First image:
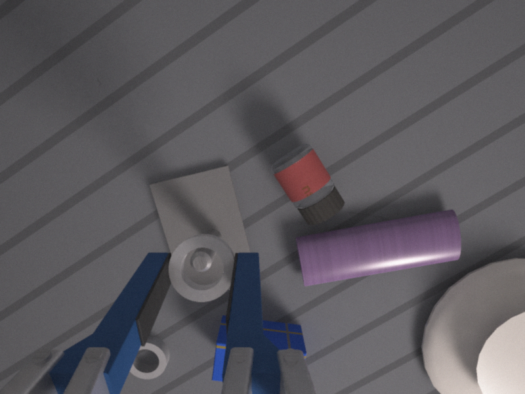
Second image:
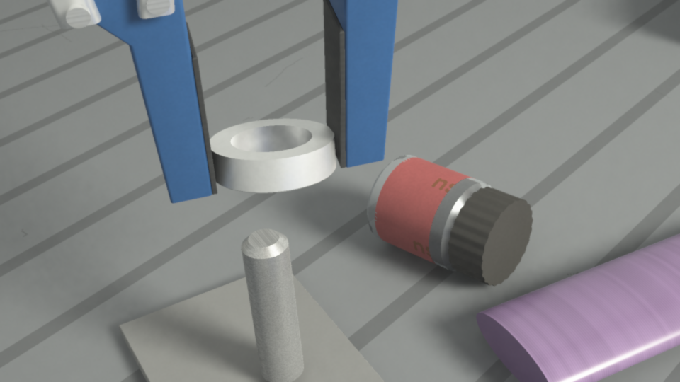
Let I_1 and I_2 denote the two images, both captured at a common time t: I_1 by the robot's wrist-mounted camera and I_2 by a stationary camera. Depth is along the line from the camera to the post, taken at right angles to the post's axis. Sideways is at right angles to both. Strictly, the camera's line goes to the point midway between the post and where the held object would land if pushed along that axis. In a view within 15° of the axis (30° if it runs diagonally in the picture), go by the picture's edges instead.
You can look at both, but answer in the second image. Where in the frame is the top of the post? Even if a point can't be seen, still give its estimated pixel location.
[263, 238]
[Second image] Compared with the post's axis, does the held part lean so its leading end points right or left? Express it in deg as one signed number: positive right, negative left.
-2
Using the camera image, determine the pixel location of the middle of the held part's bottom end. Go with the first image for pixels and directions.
[204, 265]
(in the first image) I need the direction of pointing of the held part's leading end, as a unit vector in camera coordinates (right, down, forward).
[-0.07, 0.00, 1.00]
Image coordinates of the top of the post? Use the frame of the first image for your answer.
[199, 263]
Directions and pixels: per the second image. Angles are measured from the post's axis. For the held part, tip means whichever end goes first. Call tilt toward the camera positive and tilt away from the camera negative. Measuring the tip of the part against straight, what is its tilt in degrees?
+11°
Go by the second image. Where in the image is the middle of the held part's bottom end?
[274, 169]
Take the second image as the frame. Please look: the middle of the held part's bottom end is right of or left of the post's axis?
right
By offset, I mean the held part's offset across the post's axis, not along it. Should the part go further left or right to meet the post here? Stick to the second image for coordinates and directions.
left
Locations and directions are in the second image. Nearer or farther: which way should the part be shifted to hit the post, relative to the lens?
Nearer
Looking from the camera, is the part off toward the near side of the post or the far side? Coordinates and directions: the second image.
Far side
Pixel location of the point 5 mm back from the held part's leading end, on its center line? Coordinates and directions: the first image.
[203, 267]
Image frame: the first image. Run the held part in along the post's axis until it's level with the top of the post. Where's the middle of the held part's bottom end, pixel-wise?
[209, 253]
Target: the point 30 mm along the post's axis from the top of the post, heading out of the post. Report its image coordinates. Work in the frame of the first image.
[185, 290]
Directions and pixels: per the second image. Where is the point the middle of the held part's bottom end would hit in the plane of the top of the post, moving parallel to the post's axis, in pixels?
[280, 221]
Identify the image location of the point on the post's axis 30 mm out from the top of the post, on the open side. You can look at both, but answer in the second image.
[248, 133]
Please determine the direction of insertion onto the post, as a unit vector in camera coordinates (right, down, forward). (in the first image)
[0.00, -0.18, 0.98]
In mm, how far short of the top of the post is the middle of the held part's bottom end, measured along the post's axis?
15 mm
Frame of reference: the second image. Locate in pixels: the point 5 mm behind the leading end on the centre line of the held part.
[272, 150]
